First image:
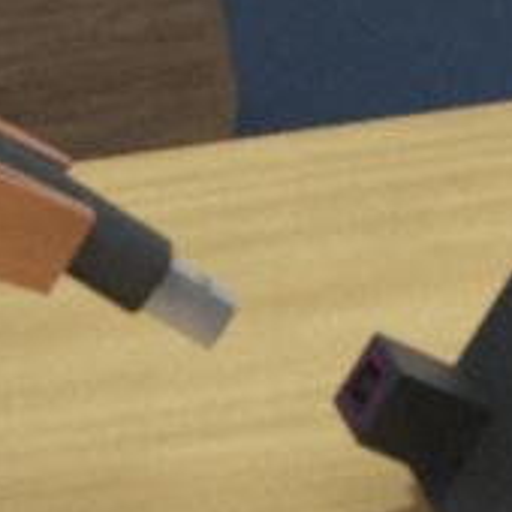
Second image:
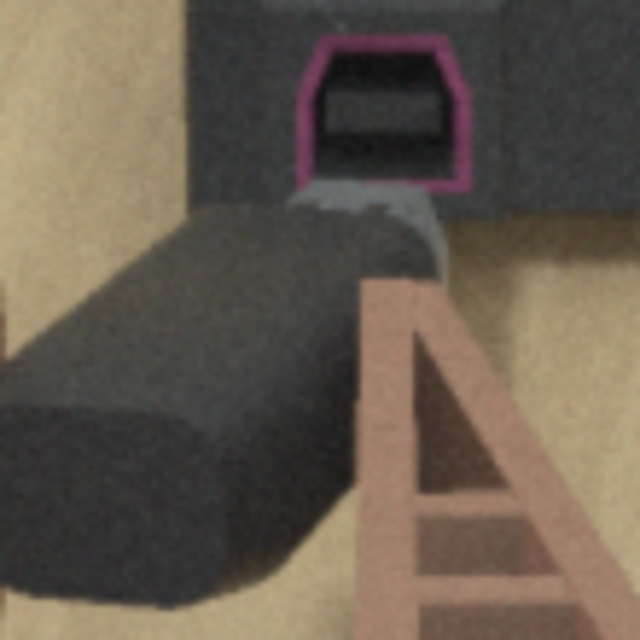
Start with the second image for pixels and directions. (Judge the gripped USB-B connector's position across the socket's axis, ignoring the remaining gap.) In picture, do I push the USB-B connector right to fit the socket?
Yes
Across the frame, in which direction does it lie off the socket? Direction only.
left
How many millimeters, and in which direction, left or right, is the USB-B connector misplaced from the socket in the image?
0.6 mm, left
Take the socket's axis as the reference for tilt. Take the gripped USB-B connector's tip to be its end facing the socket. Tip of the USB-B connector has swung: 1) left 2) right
2
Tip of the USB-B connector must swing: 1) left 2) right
1
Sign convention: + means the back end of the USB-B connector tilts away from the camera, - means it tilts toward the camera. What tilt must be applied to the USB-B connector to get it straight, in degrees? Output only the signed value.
+4.0
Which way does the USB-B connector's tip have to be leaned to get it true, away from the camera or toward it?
Toward
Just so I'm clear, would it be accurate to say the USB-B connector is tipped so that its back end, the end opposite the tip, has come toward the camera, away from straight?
Yes
